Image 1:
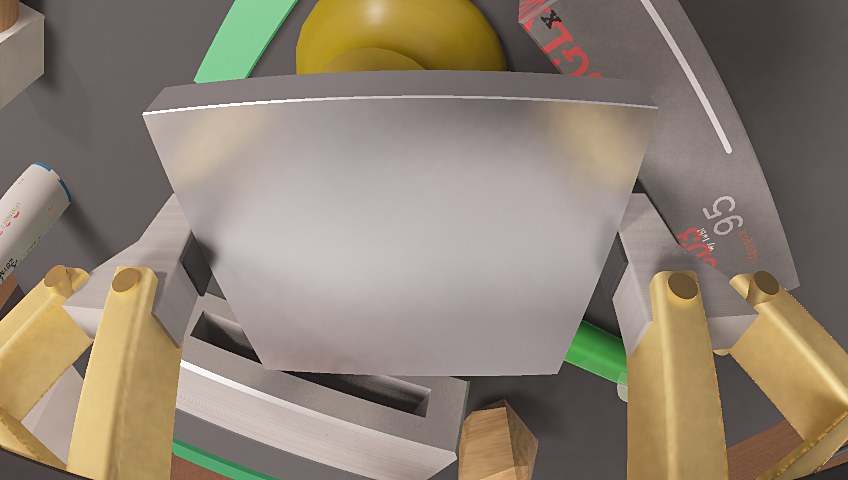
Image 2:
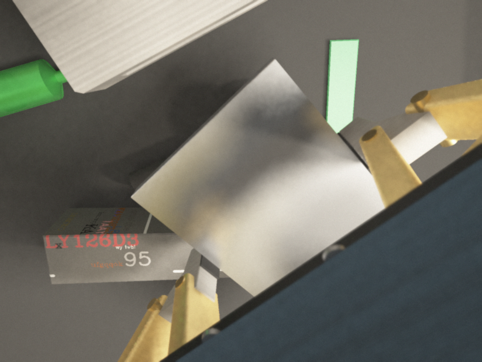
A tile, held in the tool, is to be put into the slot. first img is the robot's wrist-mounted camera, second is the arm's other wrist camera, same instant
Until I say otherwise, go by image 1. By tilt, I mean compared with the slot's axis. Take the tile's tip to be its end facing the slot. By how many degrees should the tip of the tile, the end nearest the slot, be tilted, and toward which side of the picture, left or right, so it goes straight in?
17° to the left
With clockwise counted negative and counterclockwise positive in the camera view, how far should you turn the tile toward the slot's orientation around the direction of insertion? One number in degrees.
-10°
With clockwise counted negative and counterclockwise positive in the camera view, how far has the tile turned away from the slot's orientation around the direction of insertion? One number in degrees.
+10°
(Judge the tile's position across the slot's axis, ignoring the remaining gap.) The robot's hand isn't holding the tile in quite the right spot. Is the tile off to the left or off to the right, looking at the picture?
It's off to the right.
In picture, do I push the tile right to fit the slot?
No
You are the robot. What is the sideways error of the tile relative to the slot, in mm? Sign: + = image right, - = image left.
+22.1 mm
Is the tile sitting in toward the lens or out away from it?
in
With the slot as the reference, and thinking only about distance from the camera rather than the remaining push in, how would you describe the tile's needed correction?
Further from the camera
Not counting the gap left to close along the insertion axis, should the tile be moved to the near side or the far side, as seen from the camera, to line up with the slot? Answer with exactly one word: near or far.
far
